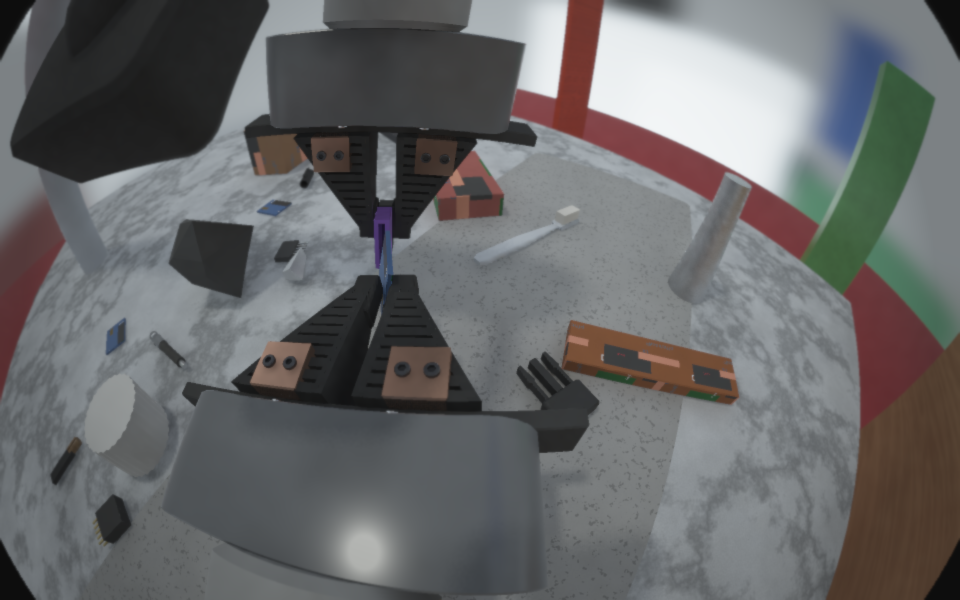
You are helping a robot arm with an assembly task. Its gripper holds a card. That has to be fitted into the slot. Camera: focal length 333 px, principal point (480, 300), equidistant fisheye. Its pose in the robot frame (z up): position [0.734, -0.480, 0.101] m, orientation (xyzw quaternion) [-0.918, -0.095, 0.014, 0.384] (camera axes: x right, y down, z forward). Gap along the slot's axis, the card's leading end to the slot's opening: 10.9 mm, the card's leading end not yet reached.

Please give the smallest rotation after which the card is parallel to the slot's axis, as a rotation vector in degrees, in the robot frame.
[-1, -1, -8]

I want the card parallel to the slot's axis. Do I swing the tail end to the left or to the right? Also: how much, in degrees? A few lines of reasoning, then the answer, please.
Leading end at (384, 252)
30 mm back along its center line: (386, 294)
If it were straight, that would be at (376, 294)
The difference has a component of 9.6 px to the right
At about 2.45 px/mm, that's 9.6 / 2.45 = 3.9 mm
Its tail end leans asin(3.9 / 30) = 7° that way, so its leading end points to the left
=> 7° left

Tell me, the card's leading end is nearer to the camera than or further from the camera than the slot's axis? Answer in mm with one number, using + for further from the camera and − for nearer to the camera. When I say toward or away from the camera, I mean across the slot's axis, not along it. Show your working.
Leading end at (384, 252), slot at (381, 245)
Gap along the axis ≈ 10.9 mm
Pushed straight in, it lands at (386, 239)
Its miss has a component of 6.7 px nearer to the camera
Scale that way ≈ 1.66 px/mm
Offset = 6.7 / 1.66 = 4.0 mm
=> -4.0

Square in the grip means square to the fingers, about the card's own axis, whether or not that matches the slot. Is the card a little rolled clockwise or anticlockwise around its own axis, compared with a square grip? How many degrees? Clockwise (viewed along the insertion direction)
19° clockwise

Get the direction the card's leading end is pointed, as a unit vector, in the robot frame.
[-0.43, 0.90, -0.02]

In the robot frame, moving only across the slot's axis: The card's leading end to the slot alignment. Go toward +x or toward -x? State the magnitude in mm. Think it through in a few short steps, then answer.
Move to the right ≈ -1.6 mm, along [0.92, 0.28, -0.29]
Move further from the camera ≈ 4.0 mm, along [-0.26, -0.12, -0.96]
x: -1.6 × 0.92 + 4.0 × -0.26 = -2.5 mm
=> 2.5 mm -x

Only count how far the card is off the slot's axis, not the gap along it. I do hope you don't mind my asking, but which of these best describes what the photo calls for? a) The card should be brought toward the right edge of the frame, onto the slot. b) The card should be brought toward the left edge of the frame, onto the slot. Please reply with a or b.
b

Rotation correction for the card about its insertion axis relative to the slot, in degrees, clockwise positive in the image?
-9
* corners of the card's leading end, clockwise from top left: (385, 230), (390, 230), (383, 272), (378, 271)
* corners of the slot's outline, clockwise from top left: (378, 224), (384, 224), (385, 265), (379, 265)
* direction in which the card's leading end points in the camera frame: [-0.25, -0.68, 0.69]
